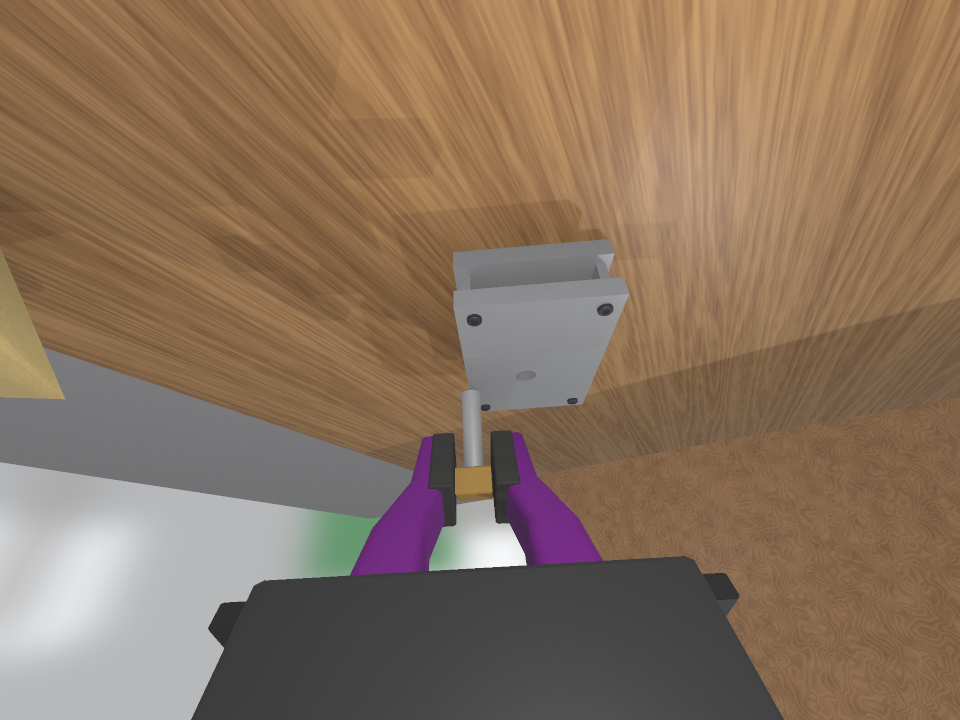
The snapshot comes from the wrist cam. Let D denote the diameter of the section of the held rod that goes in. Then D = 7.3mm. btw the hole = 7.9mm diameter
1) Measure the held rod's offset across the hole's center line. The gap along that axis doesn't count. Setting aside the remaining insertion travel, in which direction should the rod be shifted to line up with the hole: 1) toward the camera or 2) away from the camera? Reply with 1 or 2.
1
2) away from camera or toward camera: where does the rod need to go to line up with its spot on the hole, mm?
toward camera, 6.7 mm
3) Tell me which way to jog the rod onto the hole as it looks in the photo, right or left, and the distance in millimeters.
Right, 21.9 millimeters
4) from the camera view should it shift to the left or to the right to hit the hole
to the right
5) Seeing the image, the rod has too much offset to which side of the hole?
The left
